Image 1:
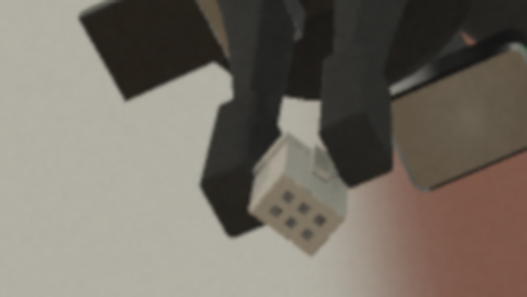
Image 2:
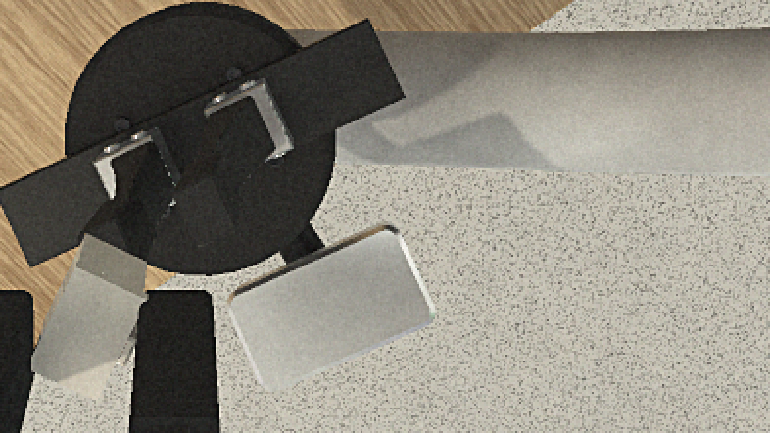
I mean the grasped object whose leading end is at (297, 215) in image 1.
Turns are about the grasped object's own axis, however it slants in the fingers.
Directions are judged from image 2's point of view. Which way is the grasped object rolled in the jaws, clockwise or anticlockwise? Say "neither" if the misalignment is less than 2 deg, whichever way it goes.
clockwise
